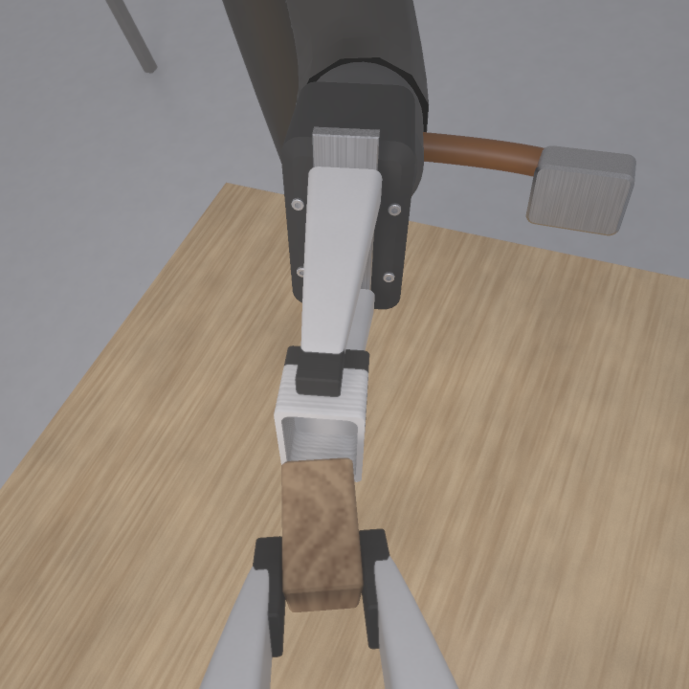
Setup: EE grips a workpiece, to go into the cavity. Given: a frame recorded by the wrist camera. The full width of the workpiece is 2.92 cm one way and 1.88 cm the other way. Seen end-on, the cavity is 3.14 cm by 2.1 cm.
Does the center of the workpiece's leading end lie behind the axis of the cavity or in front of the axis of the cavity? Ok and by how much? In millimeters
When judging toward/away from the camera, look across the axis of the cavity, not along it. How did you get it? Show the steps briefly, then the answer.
Leading end at [317, 478], cavity at [320, 449]
Gap along the axis ≈ 8.0 mm
Pushed straight in, it lands at [321, 453]
Its miss has a component of 4.1 px away from the viewer
Scale that way ≈ 1.8 px/mm
Offset = 4.1 / 1.8 = 2.3 mm
Answer: behind, 2.3 mm
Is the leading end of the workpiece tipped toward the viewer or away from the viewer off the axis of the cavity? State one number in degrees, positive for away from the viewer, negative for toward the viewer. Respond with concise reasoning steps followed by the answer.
If it were straight, the workpiece would be seen about 62° from end-on
It's seen about 70° from end-on
Its tail end leans 70 - 62 = 8° away from the viewer, so its leading end points toward the viewer
Answer: -8
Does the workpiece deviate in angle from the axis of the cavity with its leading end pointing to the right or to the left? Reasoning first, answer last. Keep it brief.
Leading end at [317, 478]
30 mm back along its center line: [323, 592]
If it were straight, that would be at [303, 587]
The difference has a component of 20.6 px to the right
At about 4.0 px/mm, that's 20.6 / 4.0 = 5.2 mm
Its tail end leans asin(5.2 / 30) = 10° that way, so its leading end points to the left
Answer: left
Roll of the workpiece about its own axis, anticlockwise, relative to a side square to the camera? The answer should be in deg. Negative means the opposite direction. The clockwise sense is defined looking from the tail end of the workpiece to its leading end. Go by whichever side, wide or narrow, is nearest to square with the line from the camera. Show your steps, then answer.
Across its leading end, its midline runs from [287, 480] to [348, 476]
Square to the camera, that would run from [287, 480] to [348, 476]
So it's rolled about 0°
Answer: 0
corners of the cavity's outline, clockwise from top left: [280, 415], [358, 421], [355, 479], [288, 473]
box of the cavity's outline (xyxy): [280, 415, 358, 479]
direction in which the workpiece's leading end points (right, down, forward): [-0.07, -0.83, 0.56]
